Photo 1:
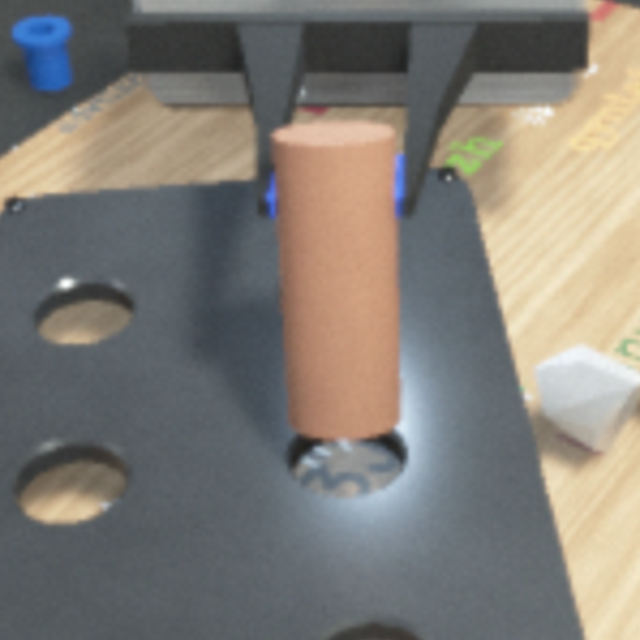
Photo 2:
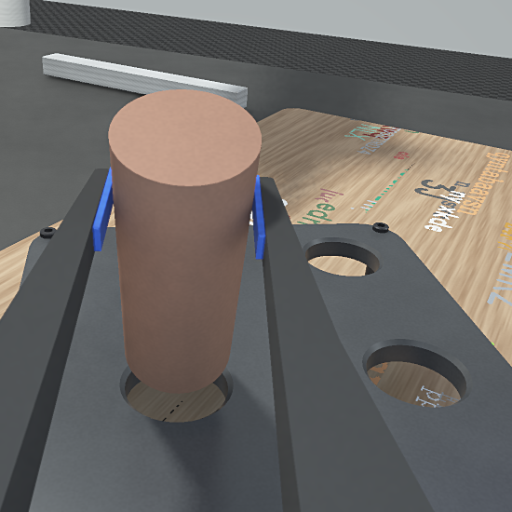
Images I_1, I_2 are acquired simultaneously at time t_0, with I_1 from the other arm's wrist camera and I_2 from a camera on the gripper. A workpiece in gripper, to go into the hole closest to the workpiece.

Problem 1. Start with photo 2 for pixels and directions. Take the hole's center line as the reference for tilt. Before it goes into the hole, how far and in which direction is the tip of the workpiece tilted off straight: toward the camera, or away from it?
20.1° away from the camera
